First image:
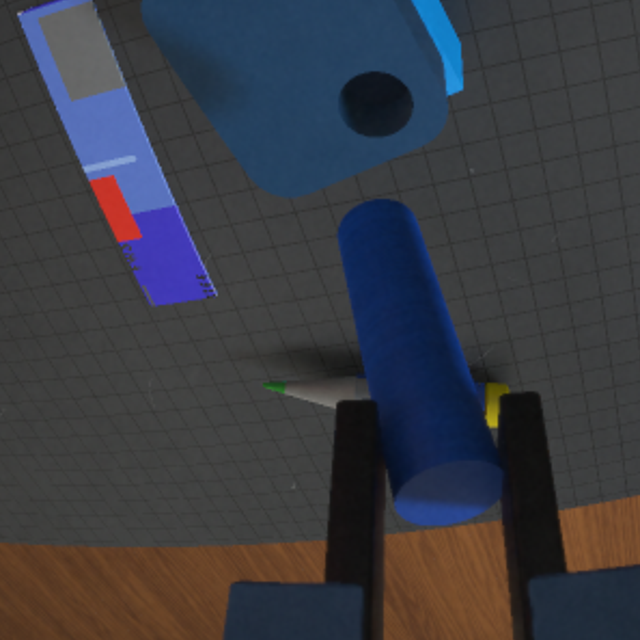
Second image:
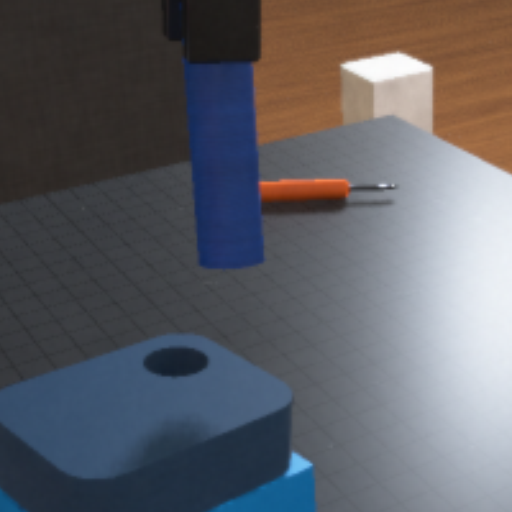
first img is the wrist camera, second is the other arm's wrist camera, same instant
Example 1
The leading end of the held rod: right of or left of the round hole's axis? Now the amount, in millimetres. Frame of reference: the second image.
Right, 14.7 mm
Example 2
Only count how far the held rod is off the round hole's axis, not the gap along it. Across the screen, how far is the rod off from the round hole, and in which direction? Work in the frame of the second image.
14.7 mm to the right
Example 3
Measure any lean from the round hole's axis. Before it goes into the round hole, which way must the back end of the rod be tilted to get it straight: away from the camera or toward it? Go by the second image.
The back end must be tilted 10° toward the camera.
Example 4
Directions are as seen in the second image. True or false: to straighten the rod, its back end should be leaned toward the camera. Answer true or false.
true
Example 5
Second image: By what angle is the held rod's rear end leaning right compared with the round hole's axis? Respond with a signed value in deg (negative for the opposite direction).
-3
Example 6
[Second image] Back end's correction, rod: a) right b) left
a
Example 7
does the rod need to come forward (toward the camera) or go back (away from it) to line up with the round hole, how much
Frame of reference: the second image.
forward, 3.6 mm
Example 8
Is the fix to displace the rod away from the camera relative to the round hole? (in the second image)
No
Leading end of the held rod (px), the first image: (377,232)
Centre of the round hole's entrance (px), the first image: (375,105)
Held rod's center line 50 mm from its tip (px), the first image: (428,413)
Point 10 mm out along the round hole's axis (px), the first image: (374,128)
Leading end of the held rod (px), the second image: (231,261)
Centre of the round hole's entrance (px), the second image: (176,361)
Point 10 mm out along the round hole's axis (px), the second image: (175,328)
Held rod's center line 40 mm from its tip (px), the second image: (221,109)
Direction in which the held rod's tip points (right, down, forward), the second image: [0.03, 0.97, 0.25]
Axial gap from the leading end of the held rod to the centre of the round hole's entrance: 27.4 mm
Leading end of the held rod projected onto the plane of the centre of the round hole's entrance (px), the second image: (231,354)
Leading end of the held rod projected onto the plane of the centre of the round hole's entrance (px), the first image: (381,160)
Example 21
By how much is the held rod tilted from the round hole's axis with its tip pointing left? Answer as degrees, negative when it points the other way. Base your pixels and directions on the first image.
11
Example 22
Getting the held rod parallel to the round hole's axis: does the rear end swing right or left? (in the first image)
Left
